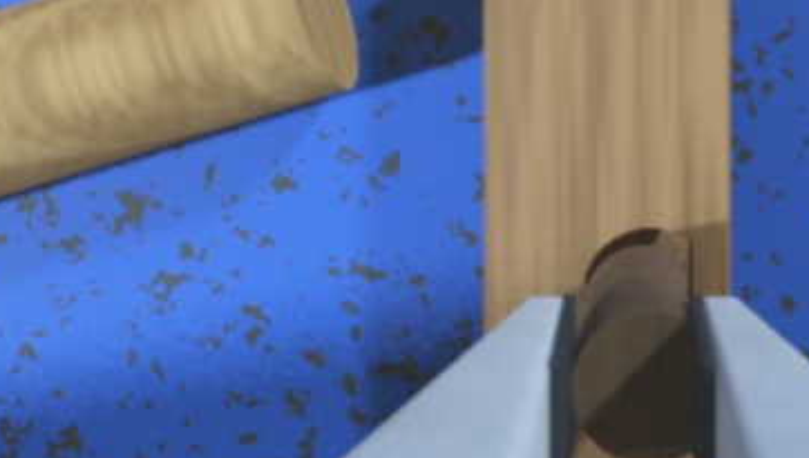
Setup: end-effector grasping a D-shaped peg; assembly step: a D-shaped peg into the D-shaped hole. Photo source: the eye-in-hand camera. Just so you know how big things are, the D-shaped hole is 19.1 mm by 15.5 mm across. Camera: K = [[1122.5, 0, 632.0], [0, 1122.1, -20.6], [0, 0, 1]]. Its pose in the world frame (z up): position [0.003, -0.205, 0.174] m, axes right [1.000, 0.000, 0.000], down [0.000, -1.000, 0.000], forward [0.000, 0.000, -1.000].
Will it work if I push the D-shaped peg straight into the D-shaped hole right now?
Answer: Yes. It's lined up and straight, so slide it straight in.

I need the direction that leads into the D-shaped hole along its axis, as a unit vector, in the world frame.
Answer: [0.00, 0.00, -1.00]

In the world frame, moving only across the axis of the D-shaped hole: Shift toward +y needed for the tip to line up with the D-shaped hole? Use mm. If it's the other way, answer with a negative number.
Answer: +0.1

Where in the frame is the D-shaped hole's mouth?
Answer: (650, 296)

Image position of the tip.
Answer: (645, 307)

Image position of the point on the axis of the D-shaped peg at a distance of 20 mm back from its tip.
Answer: (647, 356)

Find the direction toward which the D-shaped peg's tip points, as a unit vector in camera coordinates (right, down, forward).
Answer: [0.00, 0.00, 1.00]

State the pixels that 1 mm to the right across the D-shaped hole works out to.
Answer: 7.2

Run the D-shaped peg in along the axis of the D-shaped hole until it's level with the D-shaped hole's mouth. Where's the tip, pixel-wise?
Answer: (644, 297)
